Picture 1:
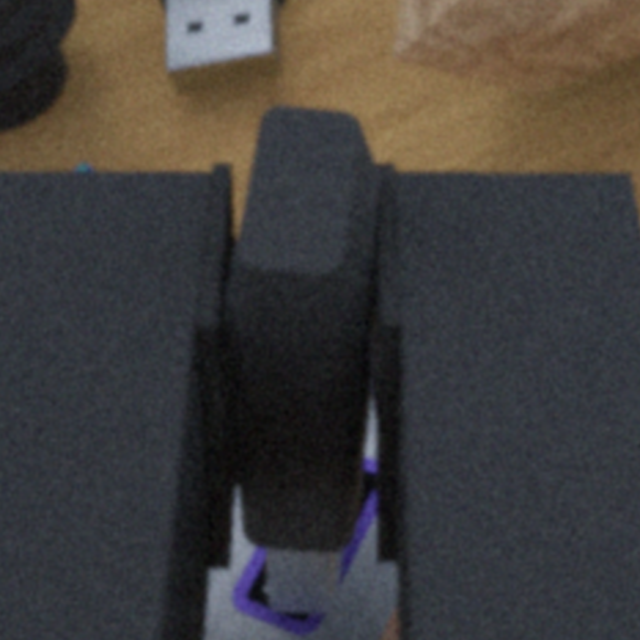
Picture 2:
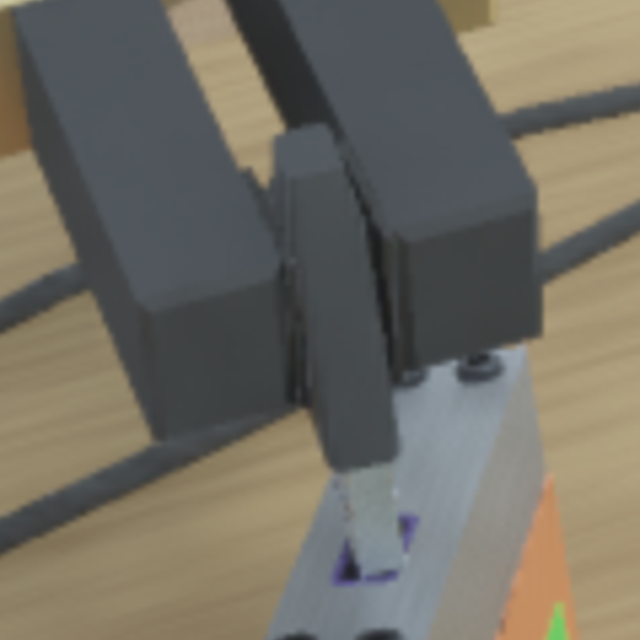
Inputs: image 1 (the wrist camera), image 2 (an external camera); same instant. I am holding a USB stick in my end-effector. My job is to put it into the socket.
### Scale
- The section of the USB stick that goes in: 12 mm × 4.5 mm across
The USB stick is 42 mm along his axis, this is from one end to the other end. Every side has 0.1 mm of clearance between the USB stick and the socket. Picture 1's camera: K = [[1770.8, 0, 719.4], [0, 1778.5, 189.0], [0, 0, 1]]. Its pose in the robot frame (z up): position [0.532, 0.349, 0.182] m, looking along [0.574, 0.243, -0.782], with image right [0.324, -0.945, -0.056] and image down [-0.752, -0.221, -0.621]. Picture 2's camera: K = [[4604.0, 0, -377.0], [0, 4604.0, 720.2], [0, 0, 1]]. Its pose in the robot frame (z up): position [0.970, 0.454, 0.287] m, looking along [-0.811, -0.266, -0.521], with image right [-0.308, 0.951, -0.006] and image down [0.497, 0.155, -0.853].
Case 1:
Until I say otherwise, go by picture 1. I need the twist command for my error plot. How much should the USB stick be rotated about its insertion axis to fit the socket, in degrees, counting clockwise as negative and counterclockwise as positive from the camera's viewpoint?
-19°
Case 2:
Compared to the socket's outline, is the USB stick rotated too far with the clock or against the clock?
against
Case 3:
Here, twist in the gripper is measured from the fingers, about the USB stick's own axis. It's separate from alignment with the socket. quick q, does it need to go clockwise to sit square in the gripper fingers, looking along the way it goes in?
no
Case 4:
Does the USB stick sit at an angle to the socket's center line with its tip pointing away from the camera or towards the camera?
Towards
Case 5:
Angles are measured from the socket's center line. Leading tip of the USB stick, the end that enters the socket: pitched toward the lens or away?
Toward the lens
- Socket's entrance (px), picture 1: (314, 535)
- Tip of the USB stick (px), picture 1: (313, 534)
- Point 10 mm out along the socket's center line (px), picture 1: (311, 477)
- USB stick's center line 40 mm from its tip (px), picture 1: (301, 211)
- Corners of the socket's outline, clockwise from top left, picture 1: (322, 451), (381, 475), (305, 624), (243, 598)
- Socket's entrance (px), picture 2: (374, 549)
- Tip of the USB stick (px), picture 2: (374, 545)
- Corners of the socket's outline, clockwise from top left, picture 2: (361, 522), (409, 518), (388, 578), (338, 581)
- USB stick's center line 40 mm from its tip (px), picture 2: (310, 172)
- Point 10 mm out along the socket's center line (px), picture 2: (358, 457)
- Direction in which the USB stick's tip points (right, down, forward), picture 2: [0.23, 0.84, 0.48]
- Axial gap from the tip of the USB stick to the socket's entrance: 0 mm
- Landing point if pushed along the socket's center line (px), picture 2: (374, 549)
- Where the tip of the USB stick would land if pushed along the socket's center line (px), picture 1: (313, 537)
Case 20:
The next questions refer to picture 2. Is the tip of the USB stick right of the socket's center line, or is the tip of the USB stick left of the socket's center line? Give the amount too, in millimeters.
0 mm
